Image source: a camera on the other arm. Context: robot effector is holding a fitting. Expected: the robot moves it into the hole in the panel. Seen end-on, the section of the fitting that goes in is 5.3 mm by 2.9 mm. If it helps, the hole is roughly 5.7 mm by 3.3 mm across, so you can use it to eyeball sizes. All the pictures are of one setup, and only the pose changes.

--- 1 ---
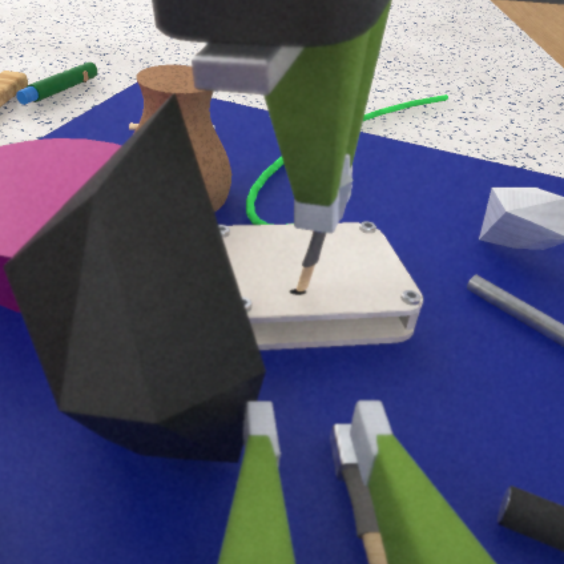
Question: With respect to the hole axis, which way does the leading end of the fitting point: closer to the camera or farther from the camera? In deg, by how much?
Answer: 7.6 degrees farther
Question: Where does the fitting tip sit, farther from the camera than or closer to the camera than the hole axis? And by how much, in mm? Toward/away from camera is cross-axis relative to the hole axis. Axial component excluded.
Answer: 0 mm

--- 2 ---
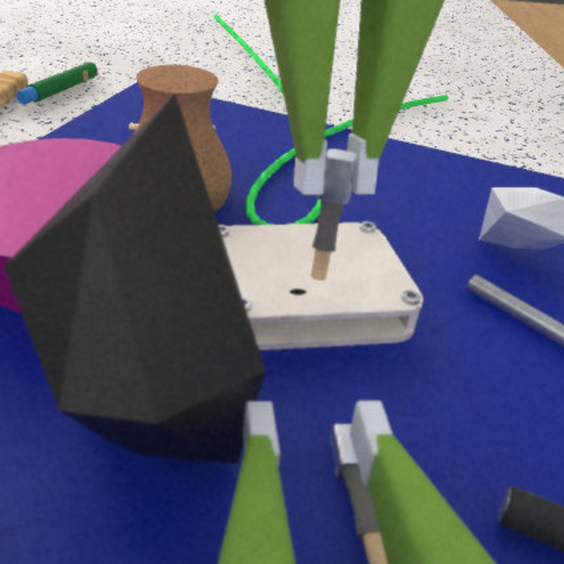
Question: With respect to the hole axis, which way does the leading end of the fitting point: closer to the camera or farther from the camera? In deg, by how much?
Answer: 0.0 degrees
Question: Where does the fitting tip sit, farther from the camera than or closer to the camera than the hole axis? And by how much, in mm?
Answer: 3 mm farther

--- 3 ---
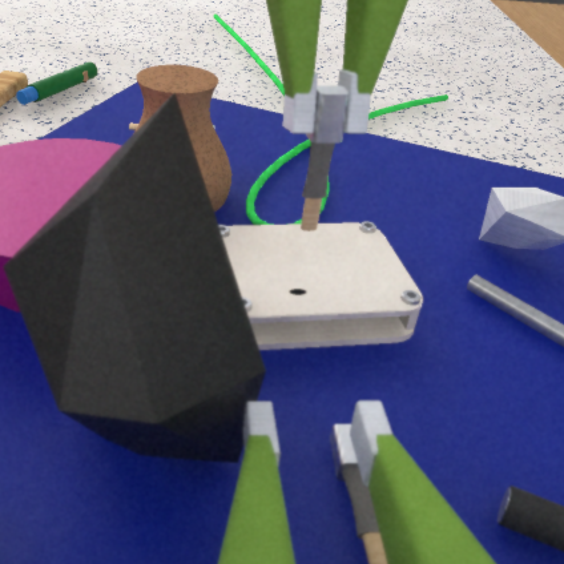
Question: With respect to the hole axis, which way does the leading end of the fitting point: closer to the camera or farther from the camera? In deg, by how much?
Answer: 0.0 degrees
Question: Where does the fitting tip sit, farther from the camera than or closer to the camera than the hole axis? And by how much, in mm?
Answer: 0 mm
